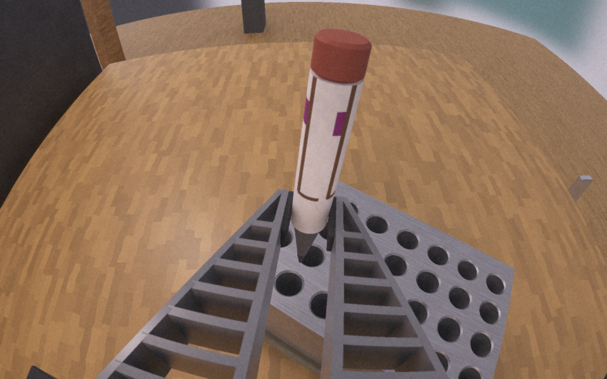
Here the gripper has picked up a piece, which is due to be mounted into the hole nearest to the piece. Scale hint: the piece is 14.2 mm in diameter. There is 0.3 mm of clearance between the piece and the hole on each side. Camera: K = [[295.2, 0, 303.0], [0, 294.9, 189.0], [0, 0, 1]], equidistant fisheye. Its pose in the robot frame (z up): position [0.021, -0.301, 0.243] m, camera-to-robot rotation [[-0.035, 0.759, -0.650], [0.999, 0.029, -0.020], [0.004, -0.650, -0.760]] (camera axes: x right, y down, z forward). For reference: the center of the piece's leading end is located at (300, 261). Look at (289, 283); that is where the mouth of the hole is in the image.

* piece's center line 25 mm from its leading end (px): (306, 231)
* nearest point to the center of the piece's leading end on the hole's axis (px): (290, 260)
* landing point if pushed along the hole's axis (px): (297, 283)
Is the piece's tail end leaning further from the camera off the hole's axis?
no
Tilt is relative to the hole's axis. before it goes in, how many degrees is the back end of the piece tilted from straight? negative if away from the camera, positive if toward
+2°
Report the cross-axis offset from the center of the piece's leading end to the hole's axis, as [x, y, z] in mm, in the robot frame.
[-0.2, -4.7, 0.3]
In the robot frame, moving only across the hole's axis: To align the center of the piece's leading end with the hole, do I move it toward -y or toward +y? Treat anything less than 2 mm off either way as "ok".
-y
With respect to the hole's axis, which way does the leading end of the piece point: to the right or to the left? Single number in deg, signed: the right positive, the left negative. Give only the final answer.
-3
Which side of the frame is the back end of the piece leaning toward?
Right
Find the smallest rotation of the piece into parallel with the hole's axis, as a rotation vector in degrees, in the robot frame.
[3, -2, 0]
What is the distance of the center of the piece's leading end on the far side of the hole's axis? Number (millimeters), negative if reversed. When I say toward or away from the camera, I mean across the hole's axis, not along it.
0
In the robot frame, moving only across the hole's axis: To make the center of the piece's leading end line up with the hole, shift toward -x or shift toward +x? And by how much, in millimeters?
0 mm
